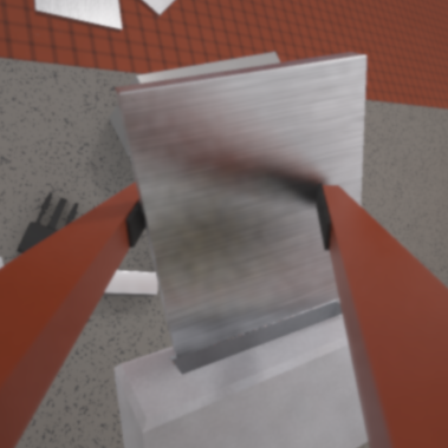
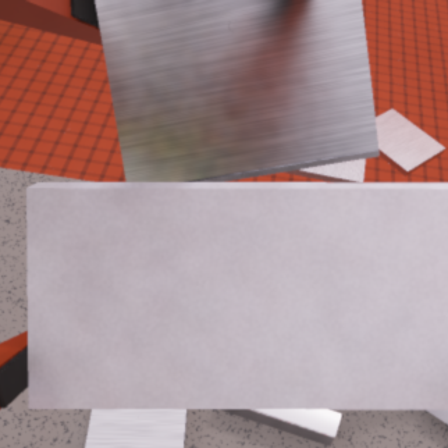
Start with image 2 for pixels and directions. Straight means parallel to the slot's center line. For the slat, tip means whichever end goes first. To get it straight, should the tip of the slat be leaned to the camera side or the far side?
Lean it 4° to the camera side.
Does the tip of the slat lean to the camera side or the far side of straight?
It leans to the far side, by 4°.
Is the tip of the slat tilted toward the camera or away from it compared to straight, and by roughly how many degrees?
Away from the camera, 4°
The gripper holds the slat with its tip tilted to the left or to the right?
The tip is tilted to the right.
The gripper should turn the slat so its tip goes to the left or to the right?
So the tip goes to the left.
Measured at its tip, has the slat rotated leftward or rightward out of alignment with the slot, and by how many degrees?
Rightward, 8°
